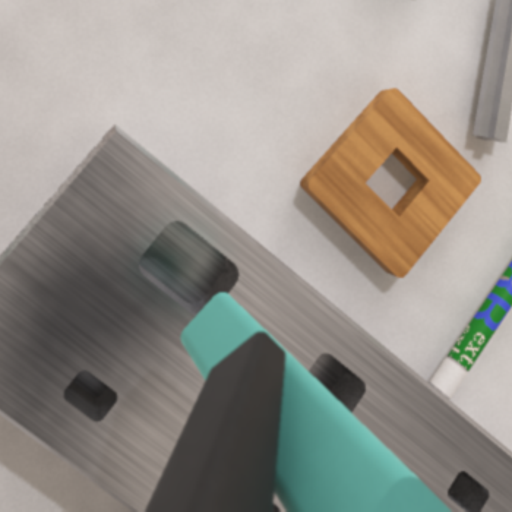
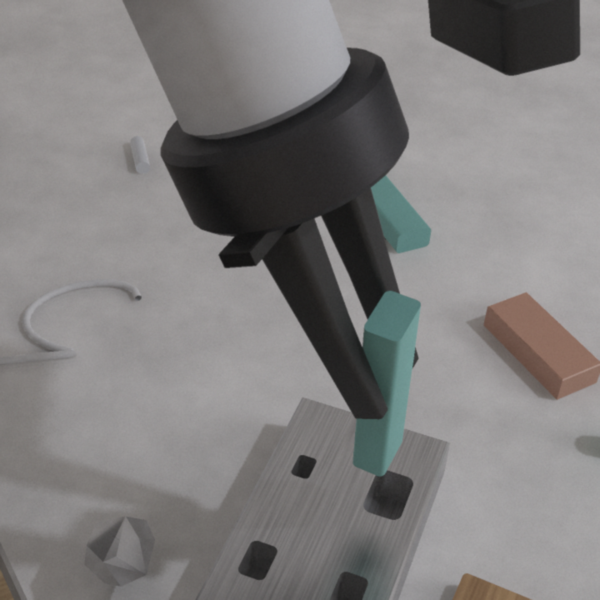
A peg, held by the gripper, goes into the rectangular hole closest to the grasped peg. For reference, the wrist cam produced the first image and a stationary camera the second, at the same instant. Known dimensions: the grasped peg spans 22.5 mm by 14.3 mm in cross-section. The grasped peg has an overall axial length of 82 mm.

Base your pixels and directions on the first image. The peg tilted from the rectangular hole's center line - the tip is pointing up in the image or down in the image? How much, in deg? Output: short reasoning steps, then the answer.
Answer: Tip at [233, 345]
50 mm back along its center line: [319, 449]
If it were straight, that would be at [299, 435]
The difference has a component of 16.9 px down in the image
At about 6.77 px/mm, that's 16.9 / 6.77 = 2.5 mm
Its back end leans asin(2.5 / 50) = 3° that way, so its tip points up in the image
Answer: Up, 3°
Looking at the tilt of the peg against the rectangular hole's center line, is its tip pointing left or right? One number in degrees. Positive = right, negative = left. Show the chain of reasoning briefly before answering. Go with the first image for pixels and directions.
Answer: Tip at [233, 345]
50 mm back along its center line: [319, 449]
If it were straight, that would be at [299, 435]
The difference has a component of 19.7 px right
At about 6.19 px/mm, that's 19.7 / 6.19 = 3.2 mm
Its back end leans asin(3.2 / 50) = 4° that way, so its tip points left
Answer: -4
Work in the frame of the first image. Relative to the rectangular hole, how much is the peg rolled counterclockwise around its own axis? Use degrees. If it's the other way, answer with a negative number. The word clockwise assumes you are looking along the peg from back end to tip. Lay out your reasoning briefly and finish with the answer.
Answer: Across its tip, its midline runs from [210, 371] to [255, 320]
Matched to the rectangular hole, that would run from [213, 373] to [253, 319]
So it's rolled about 6° clockwise
Answer: -6
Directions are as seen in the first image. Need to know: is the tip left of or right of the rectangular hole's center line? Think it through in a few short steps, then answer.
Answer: Tip at [233, 345], rectangular hole at [189, 269]
Gap along the axis ≈ 37.6 mm
Pushed straight in, it lands at [205, 308]
Its miss has a component of 16.0 px right
Scale that way ≈ 3.63 px/mm
Offset = 16.0 / 3.63 = 4.4 mm
Answer: Right
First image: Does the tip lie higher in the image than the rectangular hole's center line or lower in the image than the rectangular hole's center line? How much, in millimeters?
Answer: Lower, 10.6 mm
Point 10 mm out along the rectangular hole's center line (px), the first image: [195, 276]
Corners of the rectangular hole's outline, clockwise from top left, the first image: [174, 214], [244, 272], [205, 324], [132, 266]
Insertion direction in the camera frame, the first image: [-0.26, 0.10, 0.96]
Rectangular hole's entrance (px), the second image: [388, 494]
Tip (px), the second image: [377, 451]
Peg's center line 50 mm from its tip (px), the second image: [386, 373]
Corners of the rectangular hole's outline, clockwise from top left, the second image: [378, 467], [415, 479], [399, 522], [360, 509]
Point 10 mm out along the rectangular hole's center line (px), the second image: [390, 479]
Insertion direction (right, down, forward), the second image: [-0.04, 0.75, 0.66]
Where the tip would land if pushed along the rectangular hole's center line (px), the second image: [370, 507]
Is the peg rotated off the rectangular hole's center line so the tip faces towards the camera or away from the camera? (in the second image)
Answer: Away
